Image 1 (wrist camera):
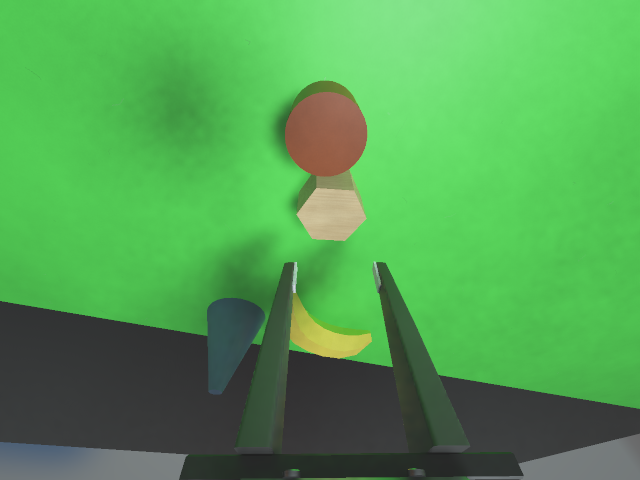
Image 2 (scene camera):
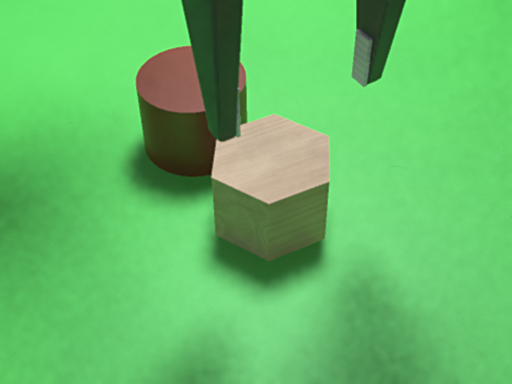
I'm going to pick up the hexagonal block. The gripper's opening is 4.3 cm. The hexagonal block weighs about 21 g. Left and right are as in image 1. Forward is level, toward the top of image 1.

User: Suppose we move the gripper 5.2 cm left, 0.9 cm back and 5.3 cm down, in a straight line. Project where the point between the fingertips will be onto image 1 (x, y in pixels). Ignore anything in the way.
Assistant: (260, 223)

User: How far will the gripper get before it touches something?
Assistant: About 4.3 cm

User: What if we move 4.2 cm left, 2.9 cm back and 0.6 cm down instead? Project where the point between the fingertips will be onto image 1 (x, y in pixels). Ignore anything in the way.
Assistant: (268, 290)

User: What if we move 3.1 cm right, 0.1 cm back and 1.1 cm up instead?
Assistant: (393, 280)

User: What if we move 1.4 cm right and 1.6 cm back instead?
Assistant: (356, 283)
